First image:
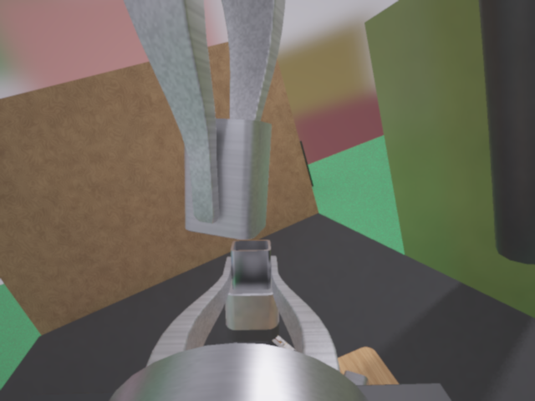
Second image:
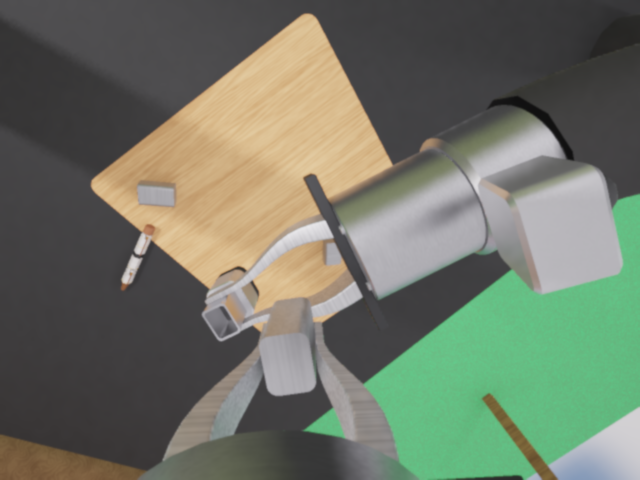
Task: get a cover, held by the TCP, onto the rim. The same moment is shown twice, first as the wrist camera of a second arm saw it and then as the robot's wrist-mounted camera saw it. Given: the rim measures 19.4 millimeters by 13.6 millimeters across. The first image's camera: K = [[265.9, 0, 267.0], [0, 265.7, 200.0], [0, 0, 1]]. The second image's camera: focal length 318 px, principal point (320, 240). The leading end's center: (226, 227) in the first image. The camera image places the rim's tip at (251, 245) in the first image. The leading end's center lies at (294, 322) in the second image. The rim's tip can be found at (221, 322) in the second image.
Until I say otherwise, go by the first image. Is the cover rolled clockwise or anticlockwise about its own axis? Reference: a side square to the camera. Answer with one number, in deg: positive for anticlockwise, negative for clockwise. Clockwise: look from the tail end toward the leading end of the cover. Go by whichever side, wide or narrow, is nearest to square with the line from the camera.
-24.2

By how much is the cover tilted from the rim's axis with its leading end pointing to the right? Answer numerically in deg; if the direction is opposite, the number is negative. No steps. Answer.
-3.9

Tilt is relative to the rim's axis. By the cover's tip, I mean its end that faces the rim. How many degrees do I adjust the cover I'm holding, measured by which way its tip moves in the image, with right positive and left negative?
3.9°

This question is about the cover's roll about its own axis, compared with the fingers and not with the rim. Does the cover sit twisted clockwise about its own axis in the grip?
No

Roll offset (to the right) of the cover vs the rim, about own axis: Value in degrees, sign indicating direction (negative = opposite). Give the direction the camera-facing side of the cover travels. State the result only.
-17.7

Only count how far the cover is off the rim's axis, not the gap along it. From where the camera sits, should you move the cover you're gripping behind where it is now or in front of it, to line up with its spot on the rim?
Behind

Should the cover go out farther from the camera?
Yes

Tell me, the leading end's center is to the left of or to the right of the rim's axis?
Left
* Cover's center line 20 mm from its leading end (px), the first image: (228, 166)
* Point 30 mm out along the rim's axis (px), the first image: (249, 186)
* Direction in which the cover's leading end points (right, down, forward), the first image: [-0.06, 0.97, 0.22]
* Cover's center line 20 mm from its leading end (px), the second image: (290, 344)
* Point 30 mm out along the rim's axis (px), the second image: (204, 356)
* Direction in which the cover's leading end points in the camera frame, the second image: [-0.01, -0.20, 0.98]
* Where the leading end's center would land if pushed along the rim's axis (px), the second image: (295, 299)
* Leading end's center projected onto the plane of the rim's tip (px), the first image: (229, 292)
